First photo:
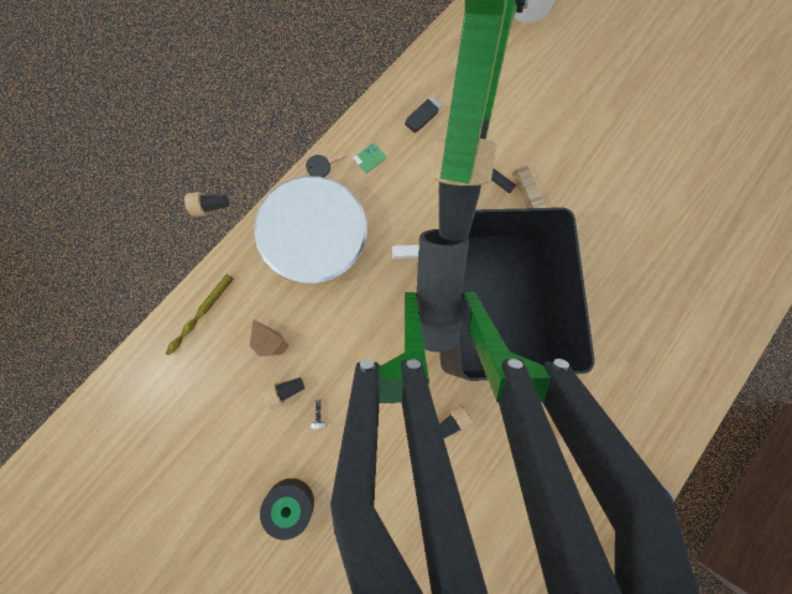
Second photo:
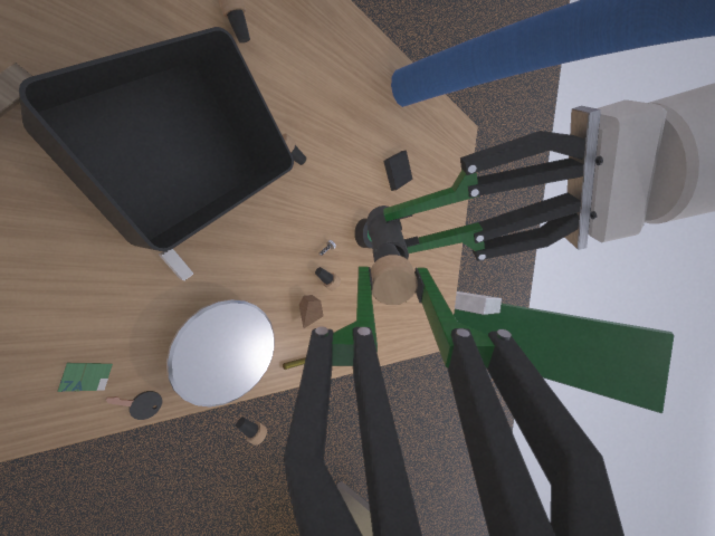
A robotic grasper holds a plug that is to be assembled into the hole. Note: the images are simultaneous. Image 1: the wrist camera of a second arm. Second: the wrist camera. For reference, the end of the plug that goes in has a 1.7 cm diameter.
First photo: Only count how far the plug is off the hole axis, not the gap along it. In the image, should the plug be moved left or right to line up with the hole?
Left
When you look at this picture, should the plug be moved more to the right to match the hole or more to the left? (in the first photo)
left
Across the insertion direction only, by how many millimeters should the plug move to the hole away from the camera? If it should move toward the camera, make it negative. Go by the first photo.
-2.6 mm
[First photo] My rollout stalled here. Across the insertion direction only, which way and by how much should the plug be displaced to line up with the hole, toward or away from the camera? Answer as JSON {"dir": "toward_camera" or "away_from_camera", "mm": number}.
{"dir": "toward_camera", "mm": 2.6}
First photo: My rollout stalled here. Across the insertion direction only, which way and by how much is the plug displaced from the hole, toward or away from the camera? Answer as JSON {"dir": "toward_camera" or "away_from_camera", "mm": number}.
{"dir": "away_from_camera", "mm": 2.6}
